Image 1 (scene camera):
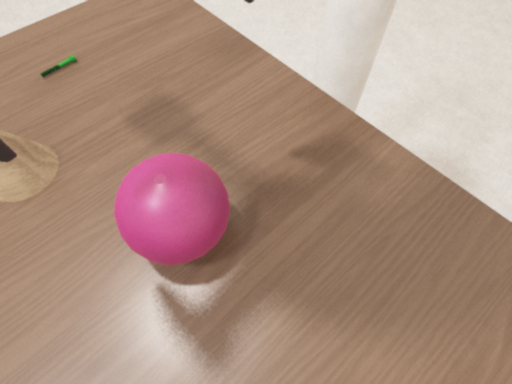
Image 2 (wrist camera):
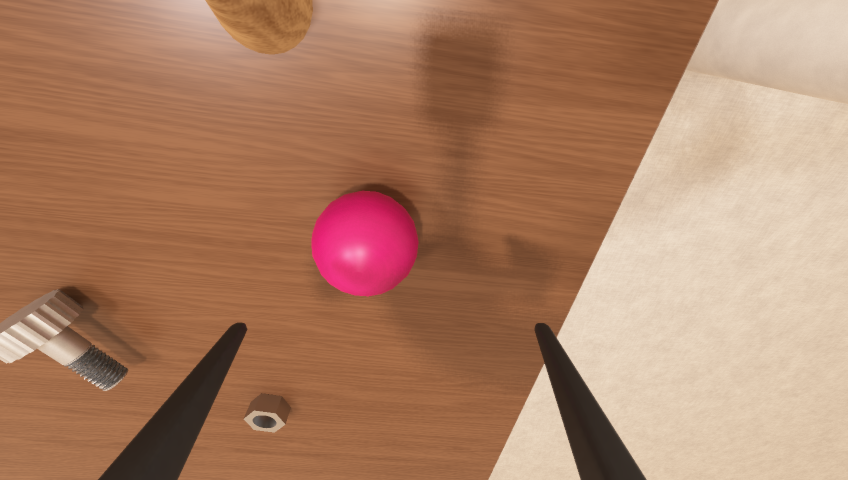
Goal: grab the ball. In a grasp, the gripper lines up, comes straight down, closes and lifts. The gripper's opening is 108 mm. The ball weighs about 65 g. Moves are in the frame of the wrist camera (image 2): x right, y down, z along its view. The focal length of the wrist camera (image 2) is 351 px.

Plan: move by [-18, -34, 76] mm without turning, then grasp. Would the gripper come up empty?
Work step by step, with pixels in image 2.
Open fingertips: [281, 237] and [464, 238]
Their height above the table: 21 mm
Way in: clear.
The fingers overlap it by 38 mm from their tips.
Width at the pads: 58 mm
Once gripped, the pads press on it head-on.
Weight: about 65 g
Center of mass: [366, 243], 2 mm horizontally from the middle of where it's gripped
The pads can hold that.
Answer: No.

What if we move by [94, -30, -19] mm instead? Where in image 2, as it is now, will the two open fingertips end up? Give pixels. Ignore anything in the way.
[510, 247] and [844, 248]

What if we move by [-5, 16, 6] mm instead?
[241, 365] and [517, 364]
